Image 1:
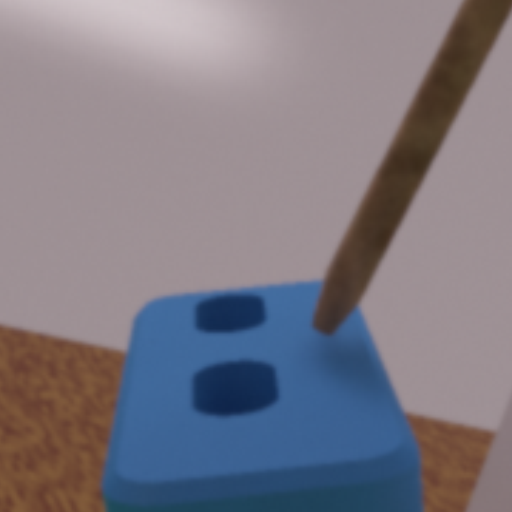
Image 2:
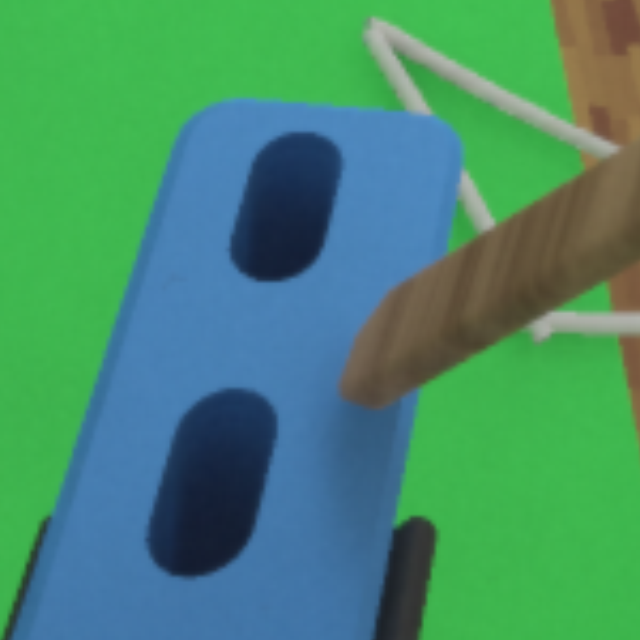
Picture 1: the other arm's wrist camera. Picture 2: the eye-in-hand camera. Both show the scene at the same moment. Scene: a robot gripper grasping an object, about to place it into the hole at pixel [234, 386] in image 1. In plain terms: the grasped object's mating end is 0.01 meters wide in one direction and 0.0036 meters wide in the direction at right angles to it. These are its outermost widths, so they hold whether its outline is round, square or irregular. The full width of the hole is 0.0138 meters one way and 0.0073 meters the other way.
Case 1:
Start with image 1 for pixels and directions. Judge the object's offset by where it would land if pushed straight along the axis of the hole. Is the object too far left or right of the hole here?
right
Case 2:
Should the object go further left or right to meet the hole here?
left
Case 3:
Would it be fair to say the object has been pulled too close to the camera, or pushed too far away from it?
pushed
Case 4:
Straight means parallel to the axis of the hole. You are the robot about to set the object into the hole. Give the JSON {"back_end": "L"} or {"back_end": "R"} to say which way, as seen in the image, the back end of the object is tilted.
{"back_end": "R"}
